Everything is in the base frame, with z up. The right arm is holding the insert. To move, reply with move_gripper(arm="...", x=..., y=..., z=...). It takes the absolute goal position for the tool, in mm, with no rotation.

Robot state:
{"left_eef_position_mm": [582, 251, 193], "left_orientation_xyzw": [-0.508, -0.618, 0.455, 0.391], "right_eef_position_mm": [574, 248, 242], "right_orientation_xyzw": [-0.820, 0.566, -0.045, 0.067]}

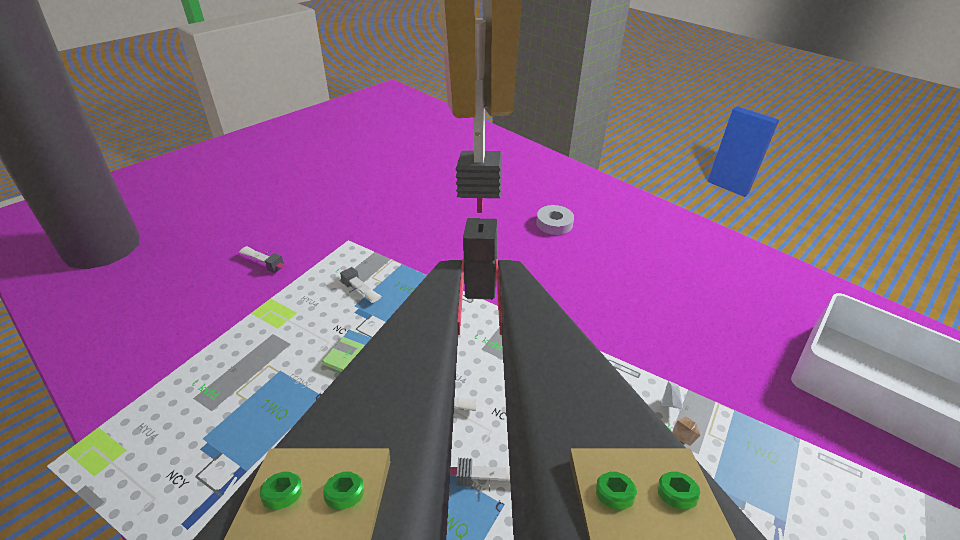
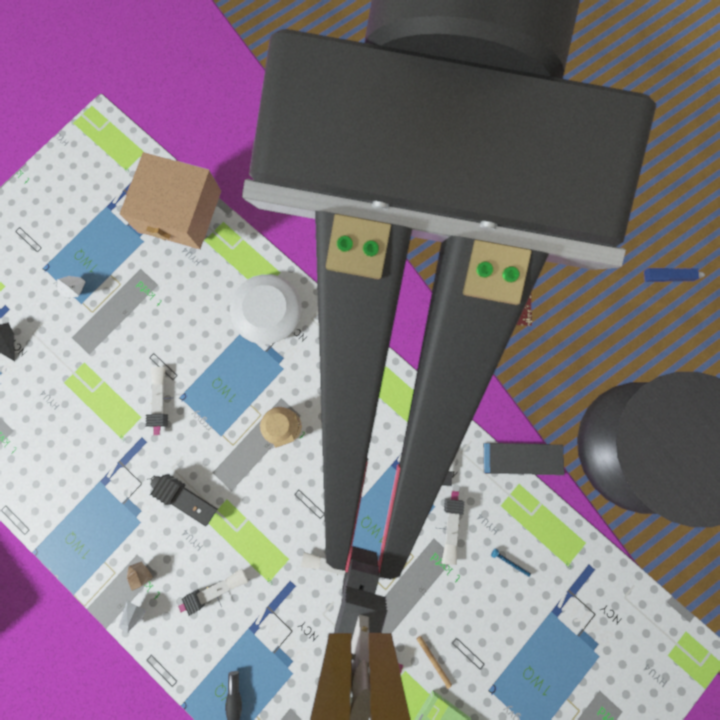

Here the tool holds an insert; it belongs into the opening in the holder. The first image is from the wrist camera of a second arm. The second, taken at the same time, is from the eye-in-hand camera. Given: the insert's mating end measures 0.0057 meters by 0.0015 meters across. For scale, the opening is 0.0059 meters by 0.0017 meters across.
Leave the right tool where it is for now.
move_gripper(arm="right", x=574, y=248, z=242)
